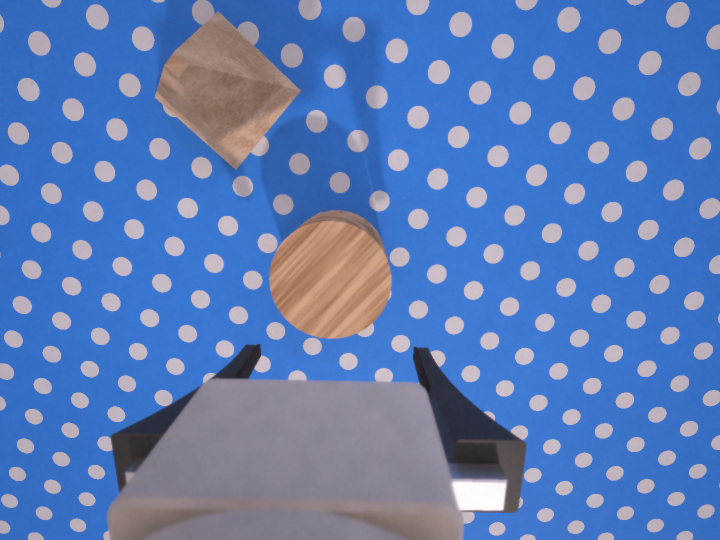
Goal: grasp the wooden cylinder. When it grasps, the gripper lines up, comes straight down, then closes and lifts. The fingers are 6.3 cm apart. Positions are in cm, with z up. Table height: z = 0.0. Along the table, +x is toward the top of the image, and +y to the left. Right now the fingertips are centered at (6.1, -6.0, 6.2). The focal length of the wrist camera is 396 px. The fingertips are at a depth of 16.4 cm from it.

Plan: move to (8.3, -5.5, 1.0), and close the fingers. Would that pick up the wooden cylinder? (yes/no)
yes

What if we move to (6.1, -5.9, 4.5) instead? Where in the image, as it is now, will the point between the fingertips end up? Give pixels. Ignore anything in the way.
(336, 335)

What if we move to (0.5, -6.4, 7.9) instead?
(344, 496)

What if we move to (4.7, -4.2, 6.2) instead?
(295, 381)

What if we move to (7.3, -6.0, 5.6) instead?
(337, 317)
